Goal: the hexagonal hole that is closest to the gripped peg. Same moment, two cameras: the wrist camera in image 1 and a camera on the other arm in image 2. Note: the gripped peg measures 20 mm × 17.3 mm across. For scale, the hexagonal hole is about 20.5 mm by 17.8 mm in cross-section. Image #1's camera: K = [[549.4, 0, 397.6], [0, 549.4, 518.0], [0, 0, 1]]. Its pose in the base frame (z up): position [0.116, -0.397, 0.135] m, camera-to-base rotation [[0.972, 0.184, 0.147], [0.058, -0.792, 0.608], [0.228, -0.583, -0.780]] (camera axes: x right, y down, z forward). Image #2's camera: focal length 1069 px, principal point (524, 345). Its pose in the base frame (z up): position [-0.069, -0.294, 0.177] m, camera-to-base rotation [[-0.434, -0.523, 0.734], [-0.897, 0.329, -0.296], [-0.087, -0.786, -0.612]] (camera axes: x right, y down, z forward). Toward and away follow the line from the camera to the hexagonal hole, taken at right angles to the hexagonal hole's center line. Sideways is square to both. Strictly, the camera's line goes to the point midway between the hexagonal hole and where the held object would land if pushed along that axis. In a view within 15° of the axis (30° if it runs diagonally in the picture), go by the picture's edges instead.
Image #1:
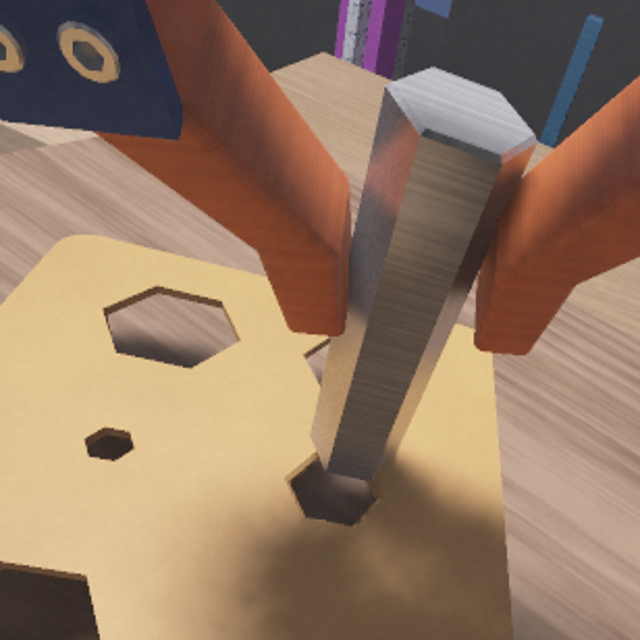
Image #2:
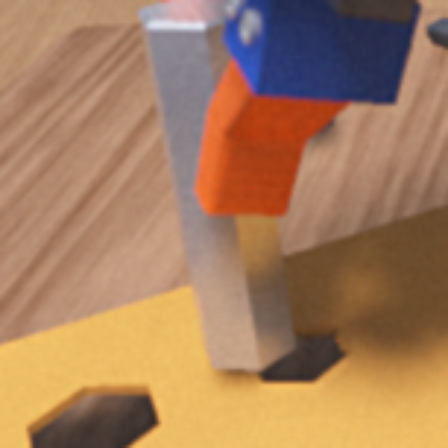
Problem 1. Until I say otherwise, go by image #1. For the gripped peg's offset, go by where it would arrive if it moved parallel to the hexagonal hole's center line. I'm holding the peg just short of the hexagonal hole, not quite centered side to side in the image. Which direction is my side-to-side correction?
Leftward.
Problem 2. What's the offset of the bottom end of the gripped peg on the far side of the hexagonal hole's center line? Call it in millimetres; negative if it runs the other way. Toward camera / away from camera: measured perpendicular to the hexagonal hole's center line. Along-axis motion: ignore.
9.6
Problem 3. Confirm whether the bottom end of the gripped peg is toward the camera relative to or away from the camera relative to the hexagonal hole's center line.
Away
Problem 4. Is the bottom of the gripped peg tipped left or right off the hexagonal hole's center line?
Left
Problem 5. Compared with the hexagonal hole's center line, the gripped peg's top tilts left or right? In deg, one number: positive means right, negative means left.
3
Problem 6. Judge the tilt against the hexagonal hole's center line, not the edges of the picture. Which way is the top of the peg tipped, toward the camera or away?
toward
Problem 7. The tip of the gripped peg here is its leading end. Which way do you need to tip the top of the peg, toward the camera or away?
away
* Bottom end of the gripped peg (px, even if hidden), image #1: (352, 447)
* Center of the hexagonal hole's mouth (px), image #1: (334, 487)
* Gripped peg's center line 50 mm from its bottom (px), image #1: (416, 257)
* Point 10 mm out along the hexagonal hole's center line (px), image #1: (341, 457)
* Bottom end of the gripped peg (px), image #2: (249, 349)
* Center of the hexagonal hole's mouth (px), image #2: (299, 353)
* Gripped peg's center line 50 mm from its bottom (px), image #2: (211, 122)
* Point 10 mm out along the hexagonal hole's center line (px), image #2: (289, 316)
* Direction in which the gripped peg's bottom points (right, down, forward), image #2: [0.00, 0.84, 0.54]
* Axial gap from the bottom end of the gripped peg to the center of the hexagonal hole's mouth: 3.8 mm
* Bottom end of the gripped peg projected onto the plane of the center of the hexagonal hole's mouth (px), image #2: (253, 362)
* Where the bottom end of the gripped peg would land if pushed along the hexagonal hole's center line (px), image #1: (349, 458)
